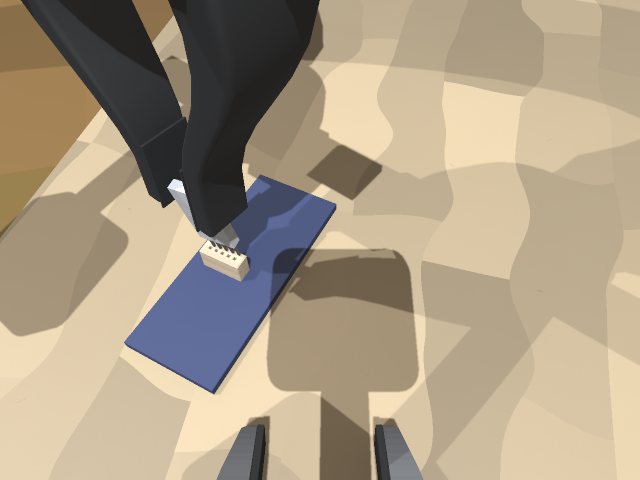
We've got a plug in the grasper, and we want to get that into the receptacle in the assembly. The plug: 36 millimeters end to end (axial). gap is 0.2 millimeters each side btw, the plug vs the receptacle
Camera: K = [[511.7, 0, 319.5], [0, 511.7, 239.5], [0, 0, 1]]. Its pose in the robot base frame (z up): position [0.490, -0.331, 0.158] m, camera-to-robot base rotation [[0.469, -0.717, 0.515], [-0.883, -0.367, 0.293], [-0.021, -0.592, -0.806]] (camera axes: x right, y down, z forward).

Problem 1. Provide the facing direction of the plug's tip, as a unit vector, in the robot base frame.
[0.14, -0.07, -0.99]

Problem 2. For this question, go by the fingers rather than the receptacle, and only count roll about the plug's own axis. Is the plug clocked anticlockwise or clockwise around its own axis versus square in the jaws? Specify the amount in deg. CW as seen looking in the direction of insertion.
13° anticlockwise

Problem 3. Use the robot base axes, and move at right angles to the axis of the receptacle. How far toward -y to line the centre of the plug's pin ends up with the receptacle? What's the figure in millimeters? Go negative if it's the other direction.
-1

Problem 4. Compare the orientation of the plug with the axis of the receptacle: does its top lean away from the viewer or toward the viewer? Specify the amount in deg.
2° toward

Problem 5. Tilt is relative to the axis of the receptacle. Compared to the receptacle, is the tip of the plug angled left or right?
Right.

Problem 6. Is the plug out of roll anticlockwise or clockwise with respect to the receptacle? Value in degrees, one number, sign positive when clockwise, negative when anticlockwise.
-3

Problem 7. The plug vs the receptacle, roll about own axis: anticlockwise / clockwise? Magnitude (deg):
3° anticlockwise

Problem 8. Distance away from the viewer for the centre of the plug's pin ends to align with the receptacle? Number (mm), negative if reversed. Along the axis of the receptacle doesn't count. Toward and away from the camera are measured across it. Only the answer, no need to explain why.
0

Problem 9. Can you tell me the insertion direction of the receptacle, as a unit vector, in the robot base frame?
[0.00, 0.00, -1.00]

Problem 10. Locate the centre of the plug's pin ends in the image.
(226, 250)

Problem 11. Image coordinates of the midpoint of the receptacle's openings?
(222, 252)

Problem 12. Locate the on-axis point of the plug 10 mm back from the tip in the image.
(217, 235)

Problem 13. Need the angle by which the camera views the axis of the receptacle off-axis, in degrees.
37

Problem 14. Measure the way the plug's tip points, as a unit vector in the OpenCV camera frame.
[0.15, 0.51, 0.84]

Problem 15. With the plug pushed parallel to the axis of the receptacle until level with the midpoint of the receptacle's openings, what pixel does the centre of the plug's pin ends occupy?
(227, 251)

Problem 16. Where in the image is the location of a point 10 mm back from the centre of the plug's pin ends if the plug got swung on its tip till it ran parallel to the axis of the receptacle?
(221, 232)
